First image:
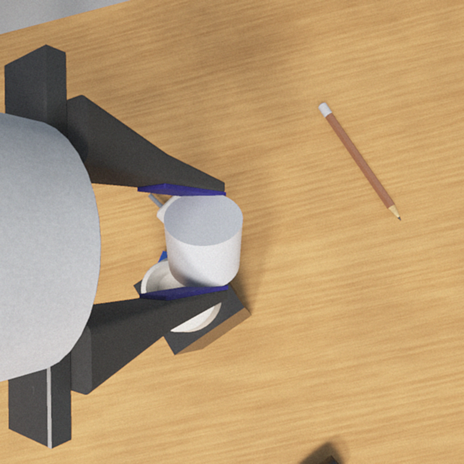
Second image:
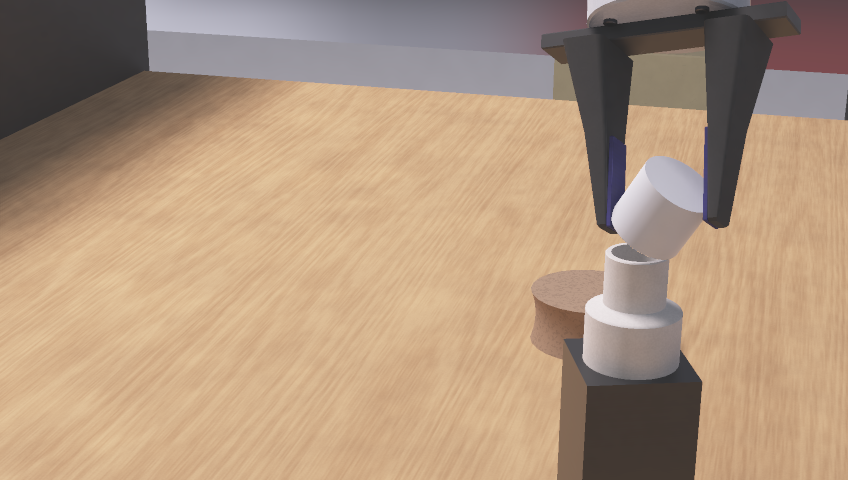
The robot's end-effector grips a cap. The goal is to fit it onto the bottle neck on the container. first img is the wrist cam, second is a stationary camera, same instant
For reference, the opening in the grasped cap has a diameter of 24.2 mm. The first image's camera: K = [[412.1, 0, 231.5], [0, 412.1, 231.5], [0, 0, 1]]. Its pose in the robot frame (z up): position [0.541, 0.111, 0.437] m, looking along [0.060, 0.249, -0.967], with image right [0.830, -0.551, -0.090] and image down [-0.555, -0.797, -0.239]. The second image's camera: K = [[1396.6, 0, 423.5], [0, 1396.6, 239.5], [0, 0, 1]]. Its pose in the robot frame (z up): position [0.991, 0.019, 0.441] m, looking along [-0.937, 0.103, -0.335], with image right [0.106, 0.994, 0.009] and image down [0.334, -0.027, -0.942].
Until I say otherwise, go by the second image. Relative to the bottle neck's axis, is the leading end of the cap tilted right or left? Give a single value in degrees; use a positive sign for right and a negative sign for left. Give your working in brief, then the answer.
Leading end at (644, 231)
20 mm back along its center line: (674, 191)
If it were straight, that would be at (648, 177)
The difference has a component of 26.5 px right
At about 2.92 px/mm, that's 26.5 / 2.92 = 9.1 mm
Its tail end leans asin(9.1 / 20) = 27° that way, so its leading end points left
Answer: -27
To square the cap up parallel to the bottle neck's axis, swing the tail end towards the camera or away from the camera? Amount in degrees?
Away, 17°
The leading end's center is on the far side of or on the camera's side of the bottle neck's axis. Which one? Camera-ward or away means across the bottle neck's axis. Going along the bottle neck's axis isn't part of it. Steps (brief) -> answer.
The second image: leading end at (644, 231), bottle neck at (637, 252)
The first image: leading end at (204, 262), bottle neck at (167, 287)
Let g be the gap along the axis, d the offset away from the second image's camera, and s the offset to the right in the second image
s ≈ 2.1 mm
In the second image it looks 7.6 mm out along the axis: 0.94 g + 0.34 d = 7.6
In the first image it looks -14.6 mm across the axis (down is positive): 0.67 d - 0.74 s = -14.6
Solving: g = 15.1 mm, d = -19.5 mm
Answer: Camera's side
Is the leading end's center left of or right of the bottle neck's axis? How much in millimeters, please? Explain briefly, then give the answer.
Leading end at (644, 231), bottle neck at (637, 252)
Gap along the axis ≈ 15.1 mm
Pushed straight on, it lands at (642, 271)
Its miss has a component of 5.9 px right
Scale that way ≈ 2.78 px/mm
Offset = 5.9 / 2.78 = 2.1 mm
Answer: Right, 2.1 mm
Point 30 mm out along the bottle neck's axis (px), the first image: (147, 277)
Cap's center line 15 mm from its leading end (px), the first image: (203, 235)
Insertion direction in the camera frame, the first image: [0.09, 0.24, 0.97]
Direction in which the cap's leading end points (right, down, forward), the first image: [-0.04, 0.71, 0.71]
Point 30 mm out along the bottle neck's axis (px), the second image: (642, 175)
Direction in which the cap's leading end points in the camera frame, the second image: [-0.41, 0.68, 0.60]
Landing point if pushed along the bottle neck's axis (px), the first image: (209, 268)
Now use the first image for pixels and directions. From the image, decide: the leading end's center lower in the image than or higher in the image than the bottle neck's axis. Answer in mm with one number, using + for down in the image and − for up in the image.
-8.0
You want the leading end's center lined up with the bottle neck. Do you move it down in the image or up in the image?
Down
